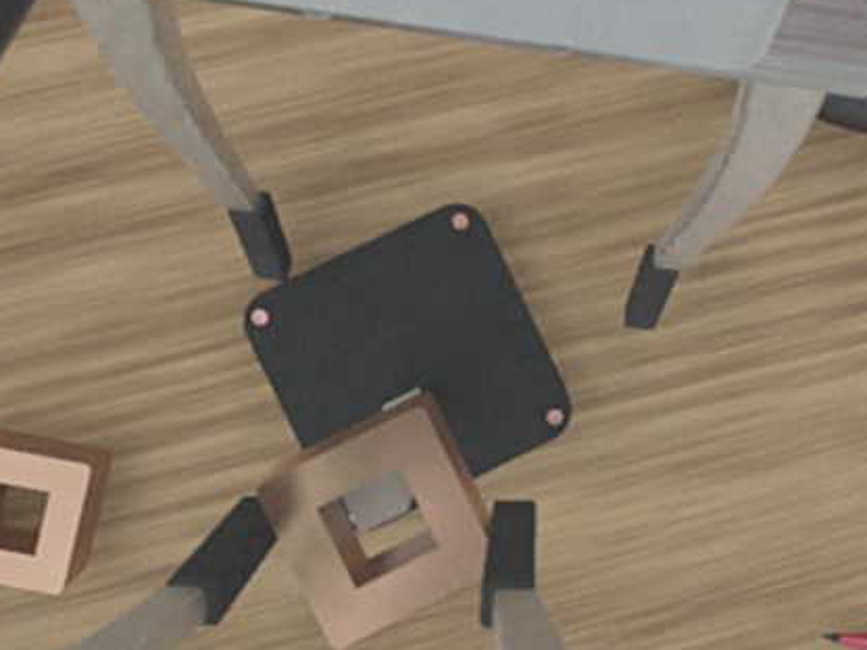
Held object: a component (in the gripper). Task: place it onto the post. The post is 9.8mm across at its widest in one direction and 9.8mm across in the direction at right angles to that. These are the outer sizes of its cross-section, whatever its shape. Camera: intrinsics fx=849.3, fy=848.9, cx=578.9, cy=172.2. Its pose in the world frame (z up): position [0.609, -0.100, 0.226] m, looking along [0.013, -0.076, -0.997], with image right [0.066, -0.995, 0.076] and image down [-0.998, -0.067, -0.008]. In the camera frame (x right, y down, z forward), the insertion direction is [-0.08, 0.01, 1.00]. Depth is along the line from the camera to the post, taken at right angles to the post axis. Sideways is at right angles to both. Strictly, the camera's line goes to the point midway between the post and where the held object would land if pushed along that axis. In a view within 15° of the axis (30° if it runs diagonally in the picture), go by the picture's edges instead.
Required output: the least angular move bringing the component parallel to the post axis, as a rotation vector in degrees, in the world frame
[0, 0, 0]
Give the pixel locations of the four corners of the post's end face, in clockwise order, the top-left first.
[336, 487], [385, 463], [408, 510], [360, 534]
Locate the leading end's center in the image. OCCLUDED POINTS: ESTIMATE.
[388, 501]
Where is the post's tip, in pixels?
[372, 499]
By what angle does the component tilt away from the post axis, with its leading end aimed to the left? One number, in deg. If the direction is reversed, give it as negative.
0
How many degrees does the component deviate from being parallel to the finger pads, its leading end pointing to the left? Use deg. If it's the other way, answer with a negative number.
2
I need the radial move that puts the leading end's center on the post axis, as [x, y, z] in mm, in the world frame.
[0.3, 3.0, 0.0]
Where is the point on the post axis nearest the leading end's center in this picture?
[372, 499]
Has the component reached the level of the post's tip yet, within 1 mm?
Yes
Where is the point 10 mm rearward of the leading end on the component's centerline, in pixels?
[379, 523]
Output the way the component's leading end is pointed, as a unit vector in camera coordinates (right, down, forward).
[-0.08, 0.01, 1.00]
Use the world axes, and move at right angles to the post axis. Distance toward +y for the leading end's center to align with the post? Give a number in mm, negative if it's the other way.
3.0
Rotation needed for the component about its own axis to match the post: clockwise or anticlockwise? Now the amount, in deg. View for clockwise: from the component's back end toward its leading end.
0°
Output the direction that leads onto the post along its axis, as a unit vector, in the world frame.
[0.00, 0.00, -1.00]
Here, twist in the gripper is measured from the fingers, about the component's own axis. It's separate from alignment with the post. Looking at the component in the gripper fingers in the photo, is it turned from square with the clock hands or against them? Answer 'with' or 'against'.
against
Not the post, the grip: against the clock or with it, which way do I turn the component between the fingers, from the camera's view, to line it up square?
with
